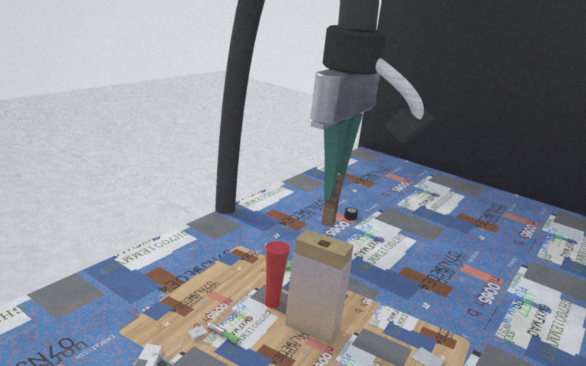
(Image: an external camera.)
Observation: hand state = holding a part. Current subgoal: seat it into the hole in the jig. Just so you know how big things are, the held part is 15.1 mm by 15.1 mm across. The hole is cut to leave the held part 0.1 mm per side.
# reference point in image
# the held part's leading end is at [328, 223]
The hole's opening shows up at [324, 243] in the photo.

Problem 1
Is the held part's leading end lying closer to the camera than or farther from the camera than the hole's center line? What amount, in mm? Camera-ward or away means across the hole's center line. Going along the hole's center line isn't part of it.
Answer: Unclear from this view: probably between 4.0 mm closer and 7.0 mm farther. A closer look or another angle would help.

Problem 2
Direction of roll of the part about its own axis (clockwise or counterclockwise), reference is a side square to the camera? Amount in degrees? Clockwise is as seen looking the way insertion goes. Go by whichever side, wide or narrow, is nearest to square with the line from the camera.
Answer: Hard to tell from this view: somewhere between 47° clockwise and 7° clockwise. A closer look or another angle would help.

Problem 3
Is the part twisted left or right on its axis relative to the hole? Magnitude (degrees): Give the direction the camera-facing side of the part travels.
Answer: Unclear from this view: somewhere between 22° left and 18° right. A closer look or another angle would help.

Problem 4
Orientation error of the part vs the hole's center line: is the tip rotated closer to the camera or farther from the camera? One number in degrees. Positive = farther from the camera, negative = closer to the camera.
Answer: -2

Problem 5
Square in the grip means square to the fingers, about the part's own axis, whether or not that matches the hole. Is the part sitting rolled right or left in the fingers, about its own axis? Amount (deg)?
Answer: Unclear from this view: probably between 2° left and 39° right. I'd look again from closer, or from another side.
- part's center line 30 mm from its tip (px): [331, 202]
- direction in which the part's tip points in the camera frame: [-0.11, 0.92, 0.37]
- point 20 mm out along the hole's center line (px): [326, 230]
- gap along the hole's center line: 29.0 mm
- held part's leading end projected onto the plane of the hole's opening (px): [325, 243]
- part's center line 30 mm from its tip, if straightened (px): [331, 203]
